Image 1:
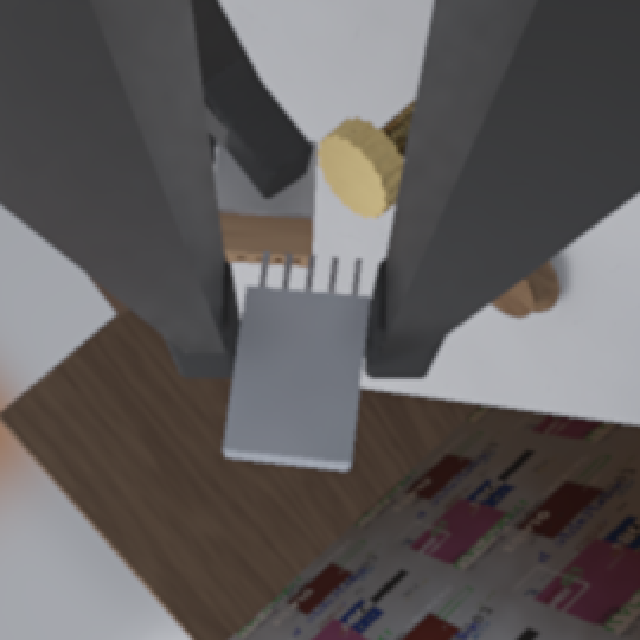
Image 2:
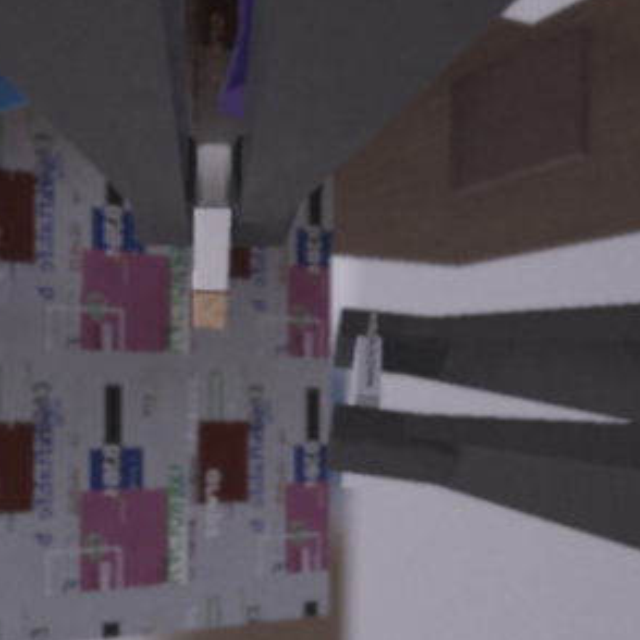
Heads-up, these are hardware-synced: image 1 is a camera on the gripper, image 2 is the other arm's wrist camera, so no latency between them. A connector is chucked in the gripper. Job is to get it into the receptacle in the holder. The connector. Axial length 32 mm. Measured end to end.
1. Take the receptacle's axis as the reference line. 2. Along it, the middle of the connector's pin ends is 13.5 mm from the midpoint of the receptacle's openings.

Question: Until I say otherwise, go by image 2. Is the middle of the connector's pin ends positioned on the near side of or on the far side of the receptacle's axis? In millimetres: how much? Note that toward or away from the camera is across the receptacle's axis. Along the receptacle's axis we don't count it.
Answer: 9.8 mm to the far side
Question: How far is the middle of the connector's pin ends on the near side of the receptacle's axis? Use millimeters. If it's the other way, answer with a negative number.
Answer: -9.8
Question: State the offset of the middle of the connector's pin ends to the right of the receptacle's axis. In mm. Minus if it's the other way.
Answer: +30.2
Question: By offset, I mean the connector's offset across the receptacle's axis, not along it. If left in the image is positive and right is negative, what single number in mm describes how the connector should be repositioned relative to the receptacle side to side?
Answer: +30.2 mm
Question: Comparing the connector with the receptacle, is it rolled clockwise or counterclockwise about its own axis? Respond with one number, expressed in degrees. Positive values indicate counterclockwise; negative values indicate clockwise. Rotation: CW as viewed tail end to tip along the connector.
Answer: +8
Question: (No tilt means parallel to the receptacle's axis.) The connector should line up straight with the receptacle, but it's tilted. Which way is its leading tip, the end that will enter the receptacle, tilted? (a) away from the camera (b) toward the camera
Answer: a
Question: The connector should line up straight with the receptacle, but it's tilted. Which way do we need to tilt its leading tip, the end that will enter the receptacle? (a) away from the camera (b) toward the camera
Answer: b
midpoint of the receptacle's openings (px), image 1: [260, 259]
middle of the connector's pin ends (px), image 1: [312, 256]
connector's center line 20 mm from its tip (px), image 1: [296, 381]
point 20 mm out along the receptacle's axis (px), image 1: [254, 360]
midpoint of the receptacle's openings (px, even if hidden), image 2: [210, 295]
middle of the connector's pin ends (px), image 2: [373, 336]
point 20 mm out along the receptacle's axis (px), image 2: [207, 377]
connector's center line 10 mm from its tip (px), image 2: [367, 377]
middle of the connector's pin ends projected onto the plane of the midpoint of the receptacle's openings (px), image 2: [386, 278]
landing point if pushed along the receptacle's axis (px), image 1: [316, 174]
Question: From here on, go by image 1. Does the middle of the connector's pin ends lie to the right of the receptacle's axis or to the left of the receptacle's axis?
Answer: right
